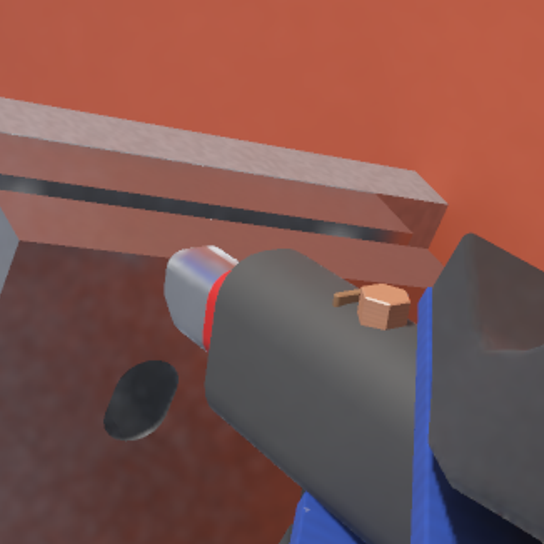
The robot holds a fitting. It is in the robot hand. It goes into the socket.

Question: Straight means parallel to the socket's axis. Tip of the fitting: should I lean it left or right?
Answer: Right.

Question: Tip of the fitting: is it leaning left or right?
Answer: Left.

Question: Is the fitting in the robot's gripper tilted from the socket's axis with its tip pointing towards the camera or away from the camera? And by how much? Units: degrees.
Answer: Away, 2°

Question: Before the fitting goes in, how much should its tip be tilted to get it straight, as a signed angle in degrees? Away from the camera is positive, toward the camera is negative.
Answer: -2°

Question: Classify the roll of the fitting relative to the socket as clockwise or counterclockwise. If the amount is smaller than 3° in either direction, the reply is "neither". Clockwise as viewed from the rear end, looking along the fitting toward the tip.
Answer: Counterclockwise

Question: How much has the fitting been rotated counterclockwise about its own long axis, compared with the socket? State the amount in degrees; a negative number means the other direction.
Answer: 10

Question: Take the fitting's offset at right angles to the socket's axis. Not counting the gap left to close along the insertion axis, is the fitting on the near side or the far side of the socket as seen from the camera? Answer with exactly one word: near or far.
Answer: near

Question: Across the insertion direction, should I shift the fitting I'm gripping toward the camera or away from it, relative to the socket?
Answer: I should shift it away from the camera.

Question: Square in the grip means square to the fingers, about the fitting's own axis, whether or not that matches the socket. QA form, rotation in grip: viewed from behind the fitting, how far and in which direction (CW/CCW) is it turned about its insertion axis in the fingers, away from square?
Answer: 18° CCW

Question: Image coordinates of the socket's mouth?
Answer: x=141, y=401

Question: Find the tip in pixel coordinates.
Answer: x=181, y=276

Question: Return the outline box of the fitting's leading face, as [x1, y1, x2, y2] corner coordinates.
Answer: [164, 248, 199, 303]

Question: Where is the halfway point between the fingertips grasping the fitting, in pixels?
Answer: x=434, y=435

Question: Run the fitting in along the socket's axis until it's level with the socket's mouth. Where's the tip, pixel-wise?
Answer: x=163, y=251

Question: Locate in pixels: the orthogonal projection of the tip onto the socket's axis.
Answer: x=157, y=428

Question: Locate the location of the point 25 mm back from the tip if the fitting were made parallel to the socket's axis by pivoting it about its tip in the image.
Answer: x=323, y=479
